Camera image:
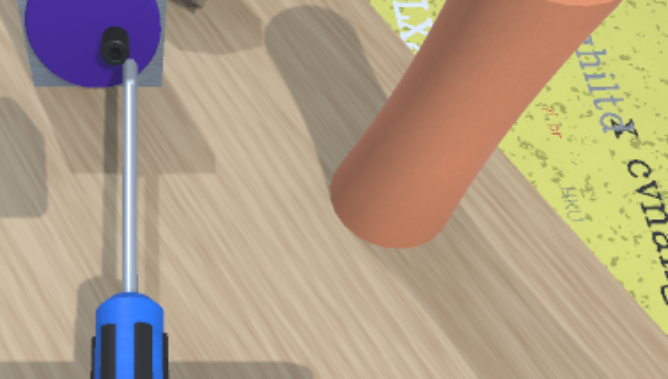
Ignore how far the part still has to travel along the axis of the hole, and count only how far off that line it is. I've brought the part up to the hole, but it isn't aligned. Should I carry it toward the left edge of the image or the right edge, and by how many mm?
The left edge, 4.6 mm
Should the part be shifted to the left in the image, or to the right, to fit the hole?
It should be shifted to the left.
